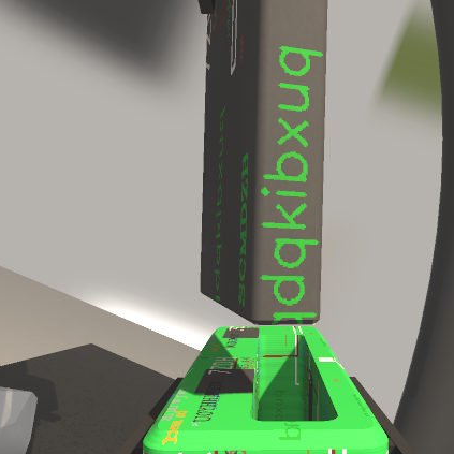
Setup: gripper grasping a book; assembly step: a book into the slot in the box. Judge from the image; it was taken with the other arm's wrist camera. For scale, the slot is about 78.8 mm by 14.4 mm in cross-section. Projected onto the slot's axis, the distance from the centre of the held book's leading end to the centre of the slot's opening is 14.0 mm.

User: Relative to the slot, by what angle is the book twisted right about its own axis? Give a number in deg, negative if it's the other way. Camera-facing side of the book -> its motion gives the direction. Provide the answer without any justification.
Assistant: 14

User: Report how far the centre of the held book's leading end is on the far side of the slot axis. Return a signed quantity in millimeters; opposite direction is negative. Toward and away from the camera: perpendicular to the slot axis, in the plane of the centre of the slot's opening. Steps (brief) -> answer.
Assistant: Leading end at (242, 304), slot at (285, 363)
Gap along the axis ≈ 14.0 mm
Pushed straight in, it lands at (242, 362)
Its miss has a component of 0.5 px farther from the camera
Scale that way ≈ 0.97 px/mm
Offset = 0.5 / 0.97 = 0.5 mm
Answer: 0.5

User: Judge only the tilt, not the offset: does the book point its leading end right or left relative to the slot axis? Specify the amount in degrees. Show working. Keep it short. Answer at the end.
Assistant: Leading end at (242, 304)
50 mm back along its center line: (247, 96)
If it were straight, that would be at (242, 94)
The difference has a component of 4.7 px right
At about 4.19 px/mm, that's 4.7 / 4.19 = 1.1 mm
Its rear end leans asin(1.1 / 50) = 1° that way, so its leading end points left
Answer: 1° left

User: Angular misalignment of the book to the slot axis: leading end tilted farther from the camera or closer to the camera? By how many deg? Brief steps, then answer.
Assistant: If it were straight, the book would be seen about 84° from end-on
It's seen about 85° from end-on
Its rear end leans 85 - 84 = 1° farther from the camera, so its leading end points closer to the camera
Answer: 1° closer
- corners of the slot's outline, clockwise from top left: (258, 334), (303, 334), (340, 420), (249, 421)
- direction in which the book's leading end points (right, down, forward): [-0.03, 1.00, -0.01]
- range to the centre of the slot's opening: 11.9 cm
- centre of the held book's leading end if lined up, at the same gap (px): (285, 304)
